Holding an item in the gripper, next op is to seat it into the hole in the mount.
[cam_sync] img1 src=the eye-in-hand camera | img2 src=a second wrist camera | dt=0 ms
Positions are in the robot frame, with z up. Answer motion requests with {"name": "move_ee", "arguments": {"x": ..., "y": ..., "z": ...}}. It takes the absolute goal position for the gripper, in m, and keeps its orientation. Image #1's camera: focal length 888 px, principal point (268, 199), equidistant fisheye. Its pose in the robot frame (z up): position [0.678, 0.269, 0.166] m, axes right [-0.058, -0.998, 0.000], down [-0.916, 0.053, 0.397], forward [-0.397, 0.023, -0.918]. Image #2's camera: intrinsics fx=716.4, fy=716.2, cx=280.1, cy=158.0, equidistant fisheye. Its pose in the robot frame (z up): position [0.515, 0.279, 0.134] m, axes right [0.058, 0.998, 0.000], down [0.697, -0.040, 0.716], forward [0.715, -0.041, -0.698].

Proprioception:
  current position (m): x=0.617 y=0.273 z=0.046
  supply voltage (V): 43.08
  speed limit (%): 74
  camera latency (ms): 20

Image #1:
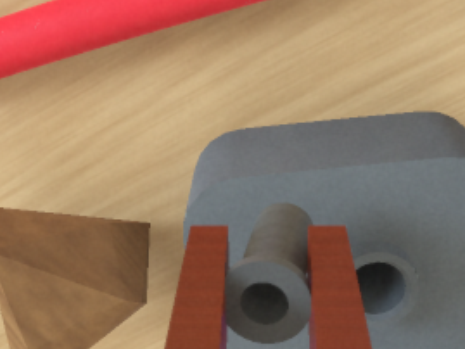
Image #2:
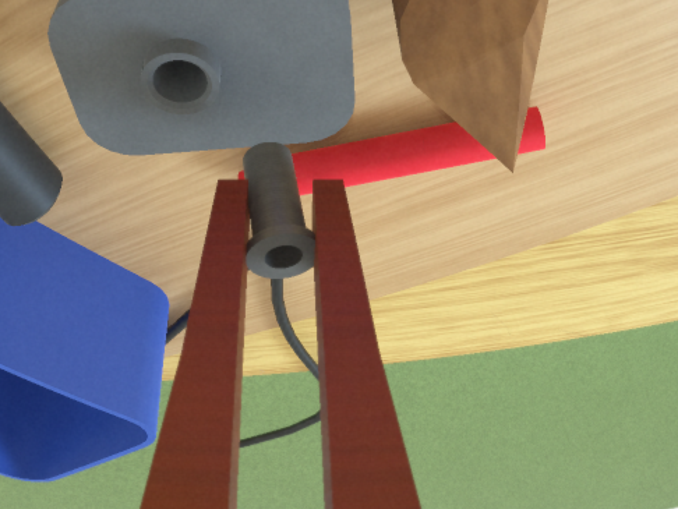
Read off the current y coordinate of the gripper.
0.273 m
